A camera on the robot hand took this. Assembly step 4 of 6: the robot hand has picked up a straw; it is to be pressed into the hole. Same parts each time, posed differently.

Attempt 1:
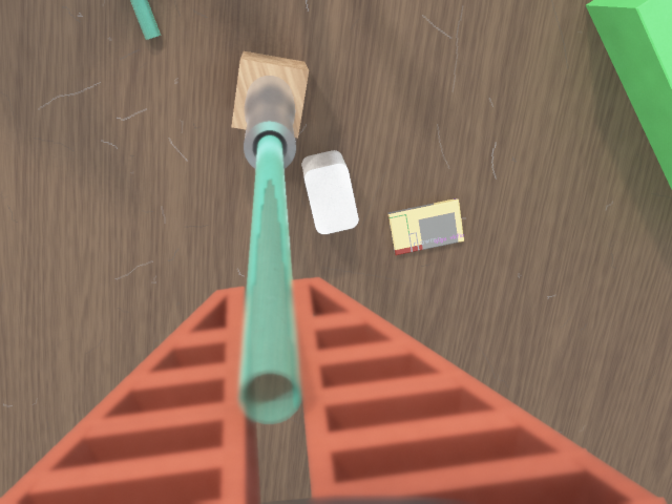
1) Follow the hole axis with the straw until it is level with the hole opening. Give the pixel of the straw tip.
(269, 147)
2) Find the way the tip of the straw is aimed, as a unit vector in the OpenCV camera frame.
[-0.08, -0.34, 0.94]

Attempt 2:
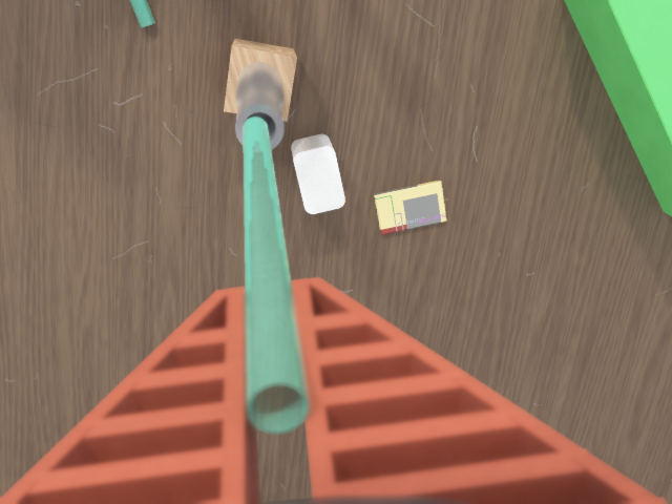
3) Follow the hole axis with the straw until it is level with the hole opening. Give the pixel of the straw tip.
(255, 117)
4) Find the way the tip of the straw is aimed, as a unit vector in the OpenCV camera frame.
[-0.12, -0.39, 0.91]

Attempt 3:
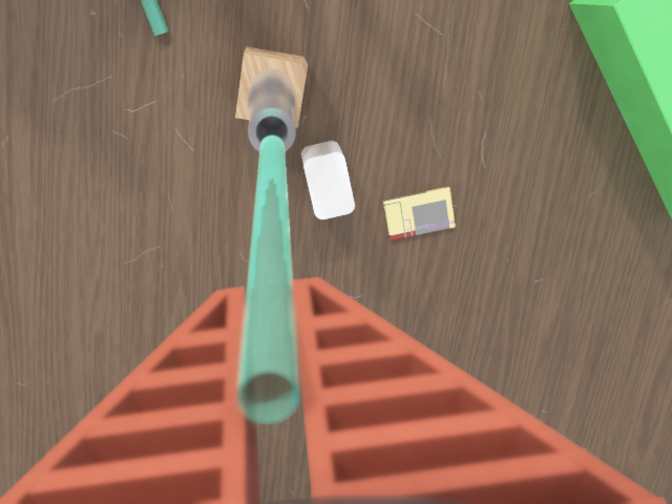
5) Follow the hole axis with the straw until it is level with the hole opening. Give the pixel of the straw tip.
(272, 133)
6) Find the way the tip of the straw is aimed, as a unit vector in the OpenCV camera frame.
[-0.07, -0.34, 0.94]

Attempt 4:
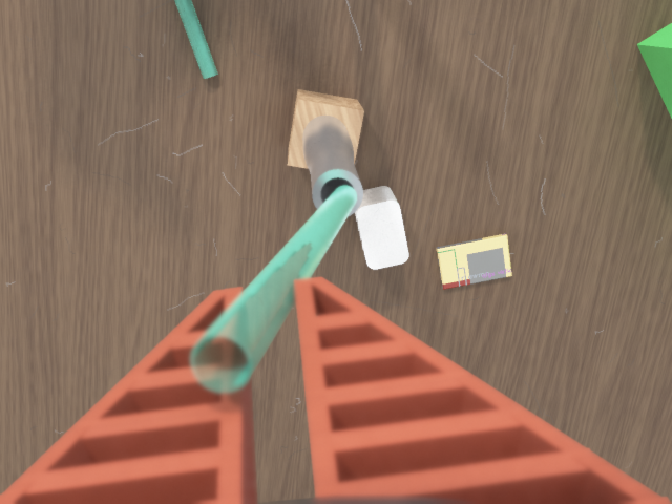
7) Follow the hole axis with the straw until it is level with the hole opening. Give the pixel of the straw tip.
(344, 196)
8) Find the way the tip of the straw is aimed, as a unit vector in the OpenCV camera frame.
[0.12, -0.21, 0.97]
